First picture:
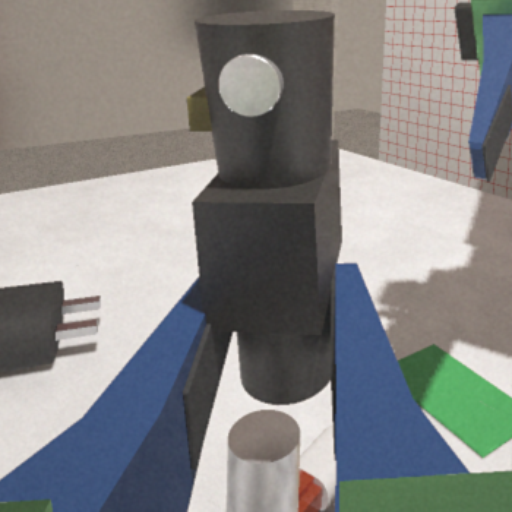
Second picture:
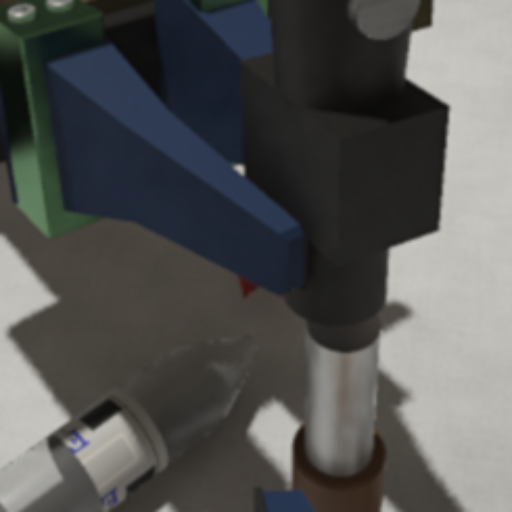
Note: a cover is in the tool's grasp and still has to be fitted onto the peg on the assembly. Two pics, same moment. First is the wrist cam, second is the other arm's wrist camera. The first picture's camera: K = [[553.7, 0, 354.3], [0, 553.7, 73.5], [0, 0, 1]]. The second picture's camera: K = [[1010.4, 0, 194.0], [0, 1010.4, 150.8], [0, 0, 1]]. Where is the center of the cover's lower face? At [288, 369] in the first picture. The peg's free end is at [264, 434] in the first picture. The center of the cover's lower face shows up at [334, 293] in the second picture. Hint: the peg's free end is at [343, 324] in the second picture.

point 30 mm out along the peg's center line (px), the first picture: [269, 278]
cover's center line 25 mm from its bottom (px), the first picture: [280, 245]
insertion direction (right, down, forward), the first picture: [-0.04, 0.99, 0.10]
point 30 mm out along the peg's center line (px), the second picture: [348, 195]
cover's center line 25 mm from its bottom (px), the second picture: [337, 166]
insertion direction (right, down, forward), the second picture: [0.06, 0.79, 0.61]
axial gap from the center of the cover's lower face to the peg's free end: 11.6 mm
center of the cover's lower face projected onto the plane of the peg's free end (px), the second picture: [333, 340]
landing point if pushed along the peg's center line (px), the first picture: [286, 428]

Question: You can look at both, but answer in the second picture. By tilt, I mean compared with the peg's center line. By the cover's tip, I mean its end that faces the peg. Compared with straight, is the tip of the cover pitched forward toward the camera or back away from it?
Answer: The tip is pitched forward toward the camera.

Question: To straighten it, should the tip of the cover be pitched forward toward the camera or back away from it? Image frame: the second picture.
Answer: The tip should be pitched back away from the camera.

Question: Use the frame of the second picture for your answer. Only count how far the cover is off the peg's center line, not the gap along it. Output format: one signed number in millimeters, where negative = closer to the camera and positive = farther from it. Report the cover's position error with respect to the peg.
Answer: -3.8

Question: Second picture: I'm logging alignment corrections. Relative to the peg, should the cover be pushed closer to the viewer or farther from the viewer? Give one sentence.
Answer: It should be pushed farther from the viewer.

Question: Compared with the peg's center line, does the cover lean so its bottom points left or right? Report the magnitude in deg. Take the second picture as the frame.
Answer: 0.3° right

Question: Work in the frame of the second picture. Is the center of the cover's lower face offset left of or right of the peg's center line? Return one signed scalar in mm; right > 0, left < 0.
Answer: -1.7

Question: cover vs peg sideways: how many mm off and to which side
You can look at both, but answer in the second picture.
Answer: 1.7 mm, left
